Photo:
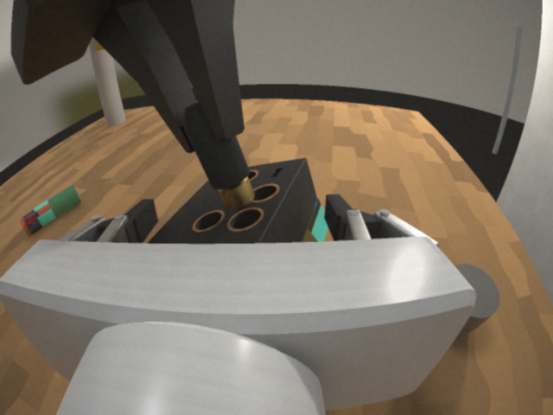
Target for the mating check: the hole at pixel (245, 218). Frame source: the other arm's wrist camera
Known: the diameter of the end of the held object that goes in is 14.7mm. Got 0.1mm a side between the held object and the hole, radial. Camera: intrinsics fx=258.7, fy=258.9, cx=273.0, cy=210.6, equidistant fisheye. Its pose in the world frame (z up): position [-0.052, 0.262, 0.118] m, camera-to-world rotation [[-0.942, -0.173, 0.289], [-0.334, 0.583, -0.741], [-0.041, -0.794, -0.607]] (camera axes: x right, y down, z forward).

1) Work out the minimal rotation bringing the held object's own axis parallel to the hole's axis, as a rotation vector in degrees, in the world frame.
[2, 1, -1]

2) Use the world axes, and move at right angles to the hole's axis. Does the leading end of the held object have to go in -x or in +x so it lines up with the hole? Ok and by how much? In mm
-x, 3.6 mm

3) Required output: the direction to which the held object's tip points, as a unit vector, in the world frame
[-0.27, -0.03, -0.96]

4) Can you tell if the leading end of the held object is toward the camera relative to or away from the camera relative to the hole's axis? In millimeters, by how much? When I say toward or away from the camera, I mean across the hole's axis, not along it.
Away, 7.8 mm

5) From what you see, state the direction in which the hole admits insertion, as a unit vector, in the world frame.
[-0.28, 0.00, -0.96]

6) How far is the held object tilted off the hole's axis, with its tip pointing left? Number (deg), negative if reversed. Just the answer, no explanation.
-1
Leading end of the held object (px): (241, 203)
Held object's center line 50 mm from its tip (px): (198, 103)
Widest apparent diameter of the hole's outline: 33 px
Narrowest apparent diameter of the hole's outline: 16 px
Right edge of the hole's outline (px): (260, 212)
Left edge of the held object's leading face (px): (231, 207)
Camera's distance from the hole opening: 11.7 cm
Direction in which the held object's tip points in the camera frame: [0.30, 0.79, 0.53]
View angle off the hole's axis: 61 degrees
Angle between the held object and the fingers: 10 degrees
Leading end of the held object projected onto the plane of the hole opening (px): (244, 210)
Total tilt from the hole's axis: 2 degrees
